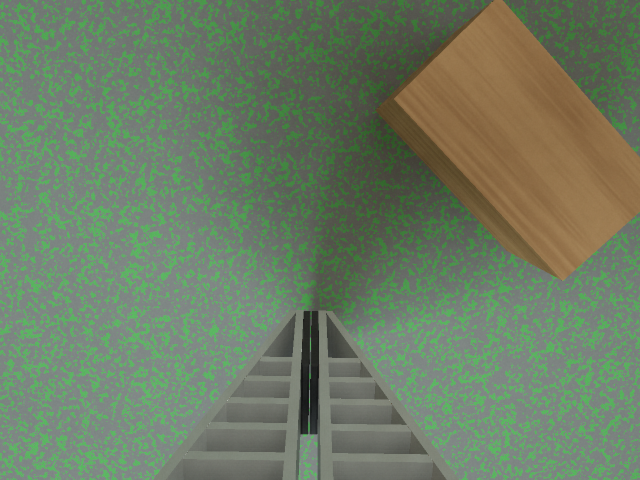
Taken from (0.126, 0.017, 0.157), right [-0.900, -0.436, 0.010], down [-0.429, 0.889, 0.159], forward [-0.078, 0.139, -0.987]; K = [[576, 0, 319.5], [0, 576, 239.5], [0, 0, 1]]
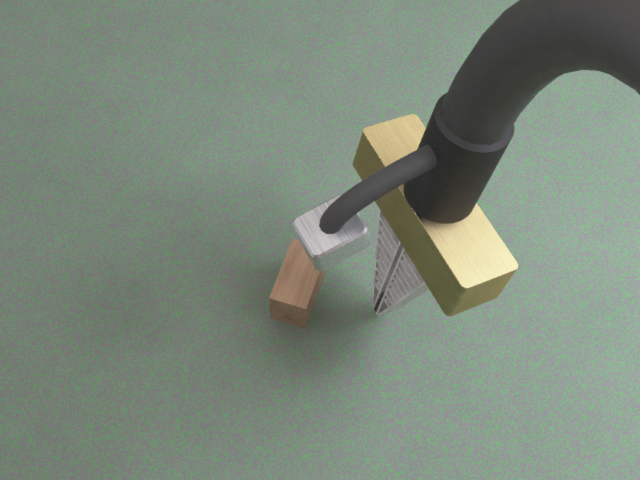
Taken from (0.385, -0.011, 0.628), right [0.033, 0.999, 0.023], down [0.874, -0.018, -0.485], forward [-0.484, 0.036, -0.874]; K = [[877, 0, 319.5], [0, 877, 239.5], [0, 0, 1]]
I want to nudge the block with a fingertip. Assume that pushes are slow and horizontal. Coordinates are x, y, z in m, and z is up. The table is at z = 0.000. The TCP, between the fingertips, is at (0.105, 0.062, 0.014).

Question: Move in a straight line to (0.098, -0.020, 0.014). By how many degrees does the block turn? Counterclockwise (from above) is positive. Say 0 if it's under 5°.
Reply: -43

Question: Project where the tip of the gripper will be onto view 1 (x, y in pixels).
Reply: (485, 60)

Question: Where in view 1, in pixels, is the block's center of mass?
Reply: (503, 144)

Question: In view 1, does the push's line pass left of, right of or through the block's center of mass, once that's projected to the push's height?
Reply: Left of it

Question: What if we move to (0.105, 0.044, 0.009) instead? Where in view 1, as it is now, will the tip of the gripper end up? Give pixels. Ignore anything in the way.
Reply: (340, 275)
